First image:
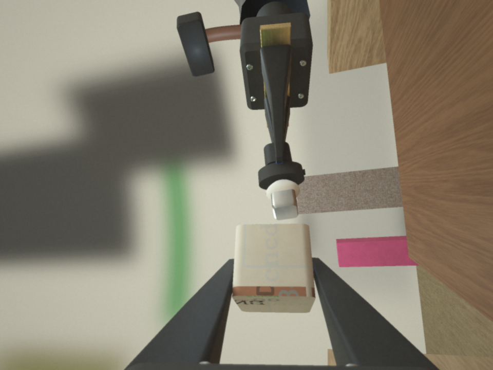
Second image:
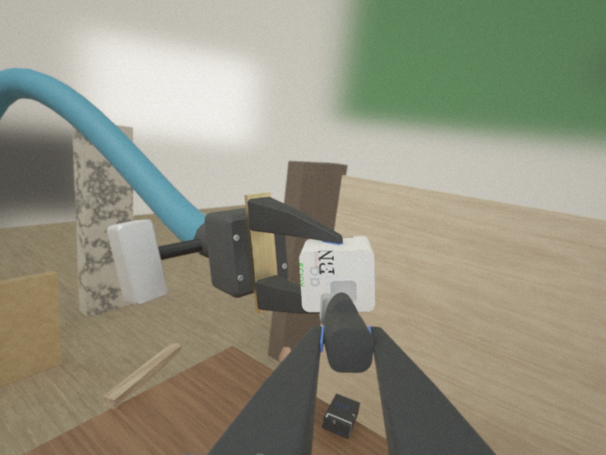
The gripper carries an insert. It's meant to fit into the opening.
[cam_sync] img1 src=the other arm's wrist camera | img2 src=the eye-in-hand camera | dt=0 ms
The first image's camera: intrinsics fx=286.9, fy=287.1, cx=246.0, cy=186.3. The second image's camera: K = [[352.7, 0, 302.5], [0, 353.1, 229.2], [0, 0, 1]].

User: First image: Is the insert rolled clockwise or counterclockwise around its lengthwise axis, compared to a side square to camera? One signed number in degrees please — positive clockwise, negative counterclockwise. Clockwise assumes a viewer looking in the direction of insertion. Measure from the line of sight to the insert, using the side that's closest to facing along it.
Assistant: 1

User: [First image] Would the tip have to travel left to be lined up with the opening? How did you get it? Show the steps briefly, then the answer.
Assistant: Tip at (286, 213), opening at (285, 242)
Gap along the axis ≈ 16.5 mm
Pushed straight in, it lands at (287, 238)
Its miss has a component of 1.7 px right
Scale that way ≈ 1.7 px/mm
Offset = 1.7 / 1.7 = 1.0 mm
Final answer: yes

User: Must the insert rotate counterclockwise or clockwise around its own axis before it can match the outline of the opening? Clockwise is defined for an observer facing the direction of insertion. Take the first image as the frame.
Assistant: counterclockwise

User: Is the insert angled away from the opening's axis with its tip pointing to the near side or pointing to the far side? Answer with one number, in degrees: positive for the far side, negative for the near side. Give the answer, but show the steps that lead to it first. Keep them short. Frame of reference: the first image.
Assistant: Tip at (286, 213)
30 mm back along its center line: (280, 177)
If it were straight, that would be at (284, 173)
The difference has a component of 3.8 px to the far side
At about 0.84 px/mm, that's 3.8 / 0.84 = 4.5 mm
Its rear end leans asin(4.5 / 30) = 9° that way, so its tip points to the near side
Final answer: -9

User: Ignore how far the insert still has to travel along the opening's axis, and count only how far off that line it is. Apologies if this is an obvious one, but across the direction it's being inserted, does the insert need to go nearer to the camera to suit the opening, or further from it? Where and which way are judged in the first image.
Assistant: further

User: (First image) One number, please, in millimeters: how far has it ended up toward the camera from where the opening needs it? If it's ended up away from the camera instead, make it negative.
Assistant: +6.0 mm

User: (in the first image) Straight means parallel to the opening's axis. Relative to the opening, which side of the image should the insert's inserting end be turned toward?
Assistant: Left
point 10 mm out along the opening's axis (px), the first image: (284, 226)
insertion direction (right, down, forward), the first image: [-0.03, 0.84, -0.54]
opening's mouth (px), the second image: (343, 292)
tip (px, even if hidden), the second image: (333, 305)
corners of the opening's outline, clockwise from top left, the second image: (330, 280), (356, 280), (356, 304), (331, 305)
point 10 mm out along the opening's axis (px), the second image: (343, 299)
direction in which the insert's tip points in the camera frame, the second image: [-0.05, -0.12, 0.99]
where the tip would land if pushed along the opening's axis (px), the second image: (333, 294)
